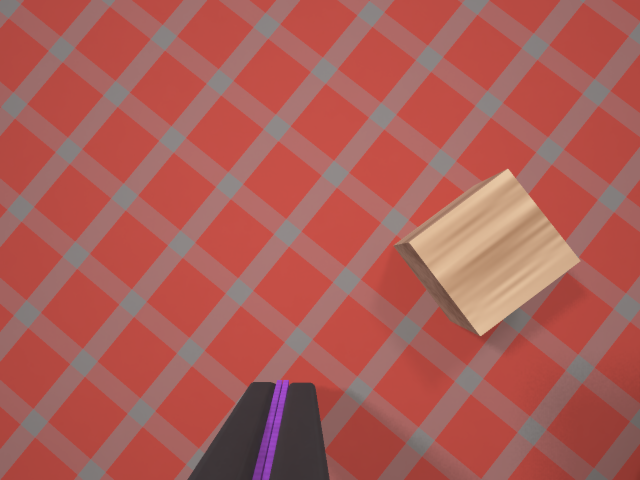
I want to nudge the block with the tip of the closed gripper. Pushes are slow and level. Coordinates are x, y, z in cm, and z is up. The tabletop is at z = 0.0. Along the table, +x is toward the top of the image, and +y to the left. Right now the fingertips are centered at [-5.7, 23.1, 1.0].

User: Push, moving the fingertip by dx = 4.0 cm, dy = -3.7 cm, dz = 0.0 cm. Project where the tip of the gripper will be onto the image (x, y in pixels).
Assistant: [442, 224]

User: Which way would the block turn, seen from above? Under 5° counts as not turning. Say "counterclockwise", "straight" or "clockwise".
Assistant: clockwise
